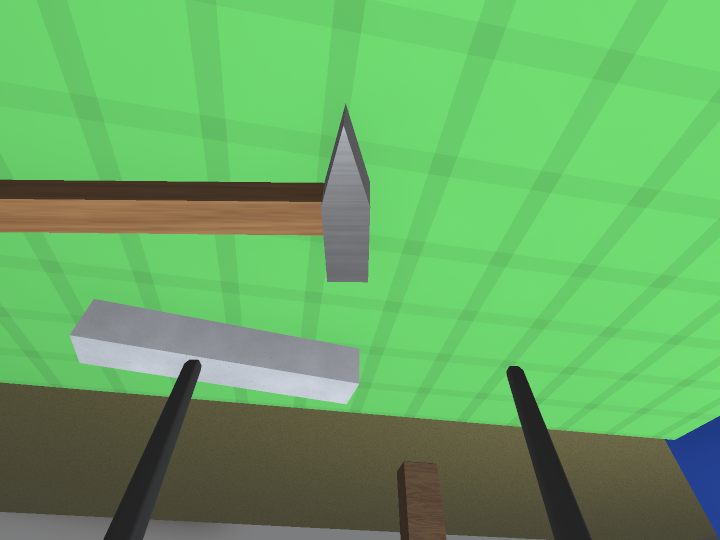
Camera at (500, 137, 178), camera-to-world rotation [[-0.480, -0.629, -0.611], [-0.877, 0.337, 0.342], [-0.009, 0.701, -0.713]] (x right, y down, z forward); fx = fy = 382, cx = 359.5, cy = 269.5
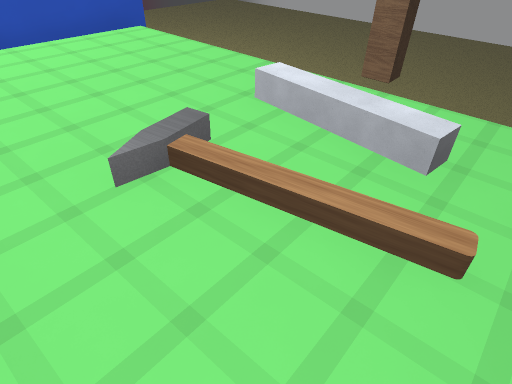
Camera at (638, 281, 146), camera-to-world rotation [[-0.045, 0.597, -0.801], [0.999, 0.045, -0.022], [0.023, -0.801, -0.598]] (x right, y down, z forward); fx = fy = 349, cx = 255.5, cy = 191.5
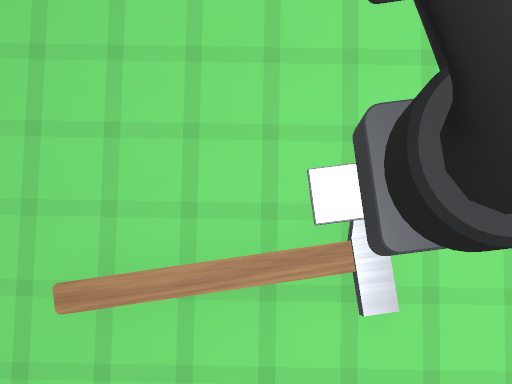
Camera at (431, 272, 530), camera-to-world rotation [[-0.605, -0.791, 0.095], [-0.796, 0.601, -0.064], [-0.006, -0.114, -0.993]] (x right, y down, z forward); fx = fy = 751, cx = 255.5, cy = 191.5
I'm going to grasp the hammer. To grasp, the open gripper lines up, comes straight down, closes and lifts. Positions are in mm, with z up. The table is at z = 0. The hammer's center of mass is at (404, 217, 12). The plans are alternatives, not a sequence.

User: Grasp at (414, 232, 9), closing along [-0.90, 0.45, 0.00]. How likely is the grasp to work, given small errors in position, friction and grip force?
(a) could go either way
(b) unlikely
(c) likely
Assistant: c

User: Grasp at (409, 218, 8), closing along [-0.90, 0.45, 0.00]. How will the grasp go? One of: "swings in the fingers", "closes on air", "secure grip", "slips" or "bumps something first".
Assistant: secure grip

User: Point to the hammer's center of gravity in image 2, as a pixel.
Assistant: (182, 146)
